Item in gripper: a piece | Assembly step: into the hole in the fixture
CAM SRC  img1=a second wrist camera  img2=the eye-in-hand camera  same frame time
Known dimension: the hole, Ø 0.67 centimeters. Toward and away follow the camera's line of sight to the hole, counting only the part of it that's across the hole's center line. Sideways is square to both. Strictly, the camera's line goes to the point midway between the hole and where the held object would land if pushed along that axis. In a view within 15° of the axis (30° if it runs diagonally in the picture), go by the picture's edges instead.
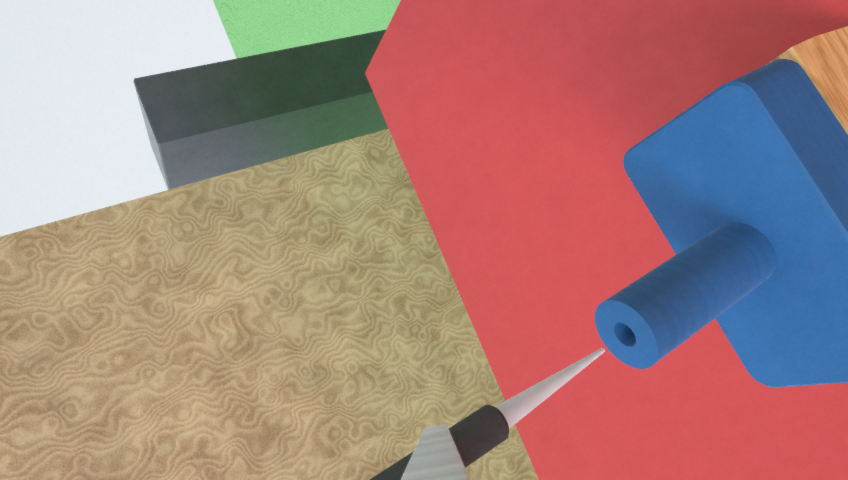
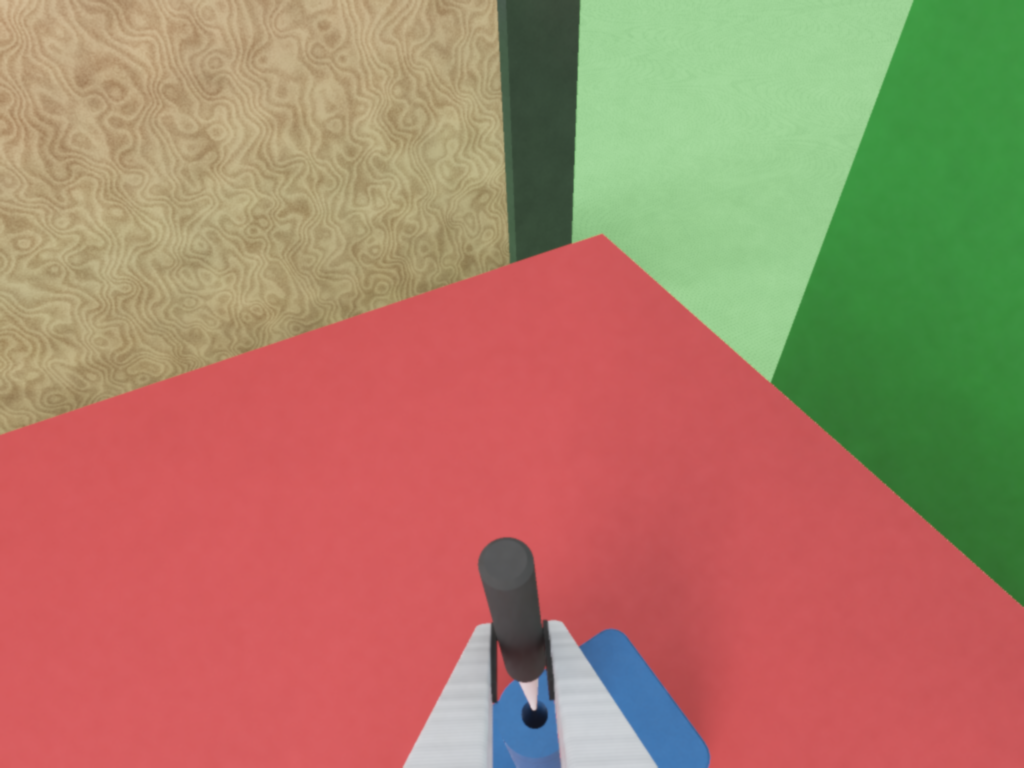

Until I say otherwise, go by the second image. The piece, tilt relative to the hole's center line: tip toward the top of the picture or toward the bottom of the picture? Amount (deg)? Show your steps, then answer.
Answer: Tip at (534, 707)
50 mm back along its center line: (519, 631)
If it were straight, that would be at (512, 630)
The difference has a component of 1.4 px toward the bottom of the picture
At about 5.64 px/mm, that's 1.4 / 5.64 = 0.2 mm
Its rear end leans asin(0.2 / 50) = 0° that way
So: 0°
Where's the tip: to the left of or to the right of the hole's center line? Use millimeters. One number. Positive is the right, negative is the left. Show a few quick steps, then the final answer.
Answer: Tip at (534, 707), hole at (534, 714)
Gap along the axis ≈ 8.4 mm
Pushed straight in, it lands at (536, 716)
Its miss has a component of 2.0 px to the right
Scale that way ≈ 4.02 px/mm
Offset = 2.0 / 4.02 = 0.5 mm
So: 0.5
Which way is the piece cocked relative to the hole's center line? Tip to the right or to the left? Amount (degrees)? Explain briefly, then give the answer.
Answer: Tip at (534, 707)
50 mm back along its center line: (519, 631)
If it were straight, that would be at (512, 630)
The difference has a component of 6.7 px to the right
At about 5.58 px/mm, that's 6.7 / 5.58 = 1.2 mm
Its rear end leans asin(1.2 / 50) = 1° that way, so its tip points to the left
So: Left, 1°
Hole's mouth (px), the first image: (624, 334)
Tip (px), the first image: (603, 349)
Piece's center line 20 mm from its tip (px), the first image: (543, 389)
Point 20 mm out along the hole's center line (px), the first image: (568, 374)
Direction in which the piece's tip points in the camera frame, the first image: [0.82, -0.37, 0.43]
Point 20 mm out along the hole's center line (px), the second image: (527, 690)
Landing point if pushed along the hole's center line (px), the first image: (626, 333)
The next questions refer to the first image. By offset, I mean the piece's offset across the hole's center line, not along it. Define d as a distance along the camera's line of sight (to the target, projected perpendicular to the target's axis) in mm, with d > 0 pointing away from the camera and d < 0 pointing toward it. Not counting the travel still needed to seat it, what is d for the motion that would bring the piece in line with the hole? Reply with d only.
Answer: 0.8
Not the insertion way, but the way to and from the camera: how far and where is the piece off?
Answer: 0.8 mm too close to the camera
